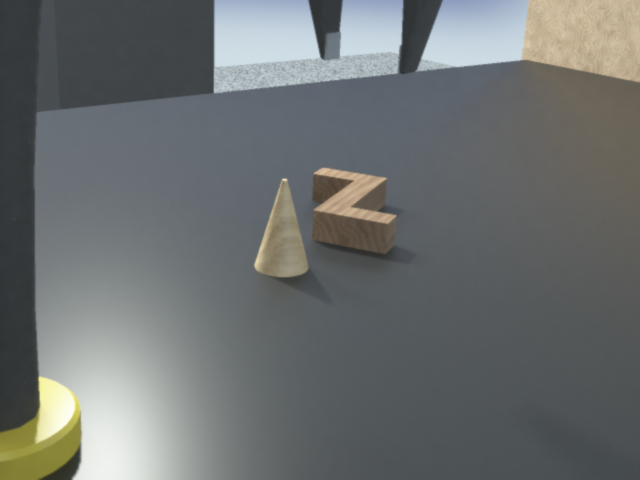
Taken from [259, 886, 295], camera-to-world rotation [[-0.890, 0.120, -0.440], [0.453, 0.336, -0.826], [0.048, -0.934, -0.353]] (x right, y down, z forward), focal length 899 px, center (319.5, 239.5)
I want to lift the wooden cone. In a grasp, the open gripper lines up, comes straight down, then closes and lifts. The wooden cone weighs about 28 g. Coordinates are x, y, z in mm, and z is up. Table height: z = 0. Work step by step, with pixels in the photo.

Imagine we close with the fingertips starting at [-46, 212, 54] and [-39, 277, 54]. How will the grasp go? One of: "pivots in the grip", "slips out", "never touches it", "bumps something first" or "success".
Open fingertips: [267, 196] and [292, 221]
Their height above the table: 54 mm
Way in: clear.
The fingers overlap it by 24 mm from their tips.
Width at the pads: 16 mm
Once gripped, the pads press on it about 15° from head-on.
Weight: about 28 g
Center of mass: [282, 243], 2 mm horizontally from the middle of where it's gripped
The pads can hold that.
Answer: success
